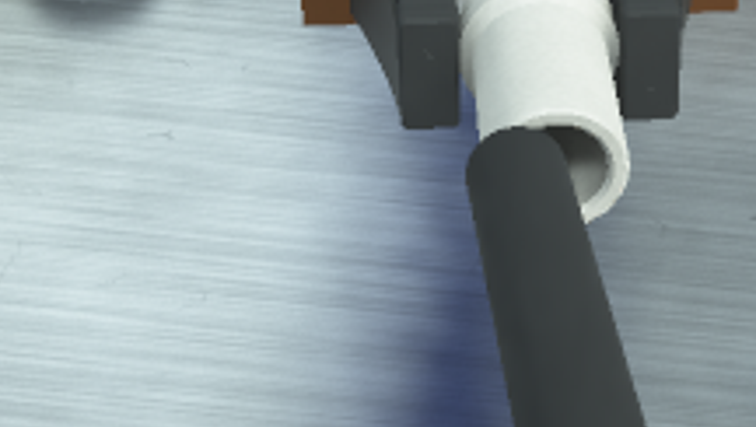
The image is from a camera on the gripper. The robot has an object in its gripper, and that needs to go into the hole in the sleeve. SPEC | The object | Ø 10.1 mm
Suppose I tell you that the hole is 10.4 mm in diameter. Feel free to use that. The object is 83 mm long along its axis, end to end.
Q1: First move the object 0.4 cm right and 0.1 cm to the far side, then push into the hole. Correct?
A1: Not yet. Swing the object's rear end 3° left and 7° to the far side, pivoting on its leading end. Then make that move, and slide it straight in.
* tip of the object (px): (516, 172)
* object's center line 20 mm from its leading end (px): (541, 271)
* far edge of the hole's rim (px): (562, 214)
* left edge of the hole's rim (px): (504, 179)
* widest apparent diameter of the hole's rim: 105 px
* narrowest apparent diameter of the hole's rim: 86 px
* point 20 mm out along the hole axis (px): (574, 295)
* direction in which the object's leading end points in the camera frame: [-0.16, -0.38, 0.91]
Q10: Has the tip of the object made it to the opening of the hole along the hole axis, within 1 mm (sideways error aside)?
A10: yes
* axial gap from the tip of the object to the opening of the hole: 0.1 cm
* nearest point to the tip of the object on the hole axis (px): (557, 177)
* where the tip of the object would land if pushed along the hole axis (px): (515, 167)
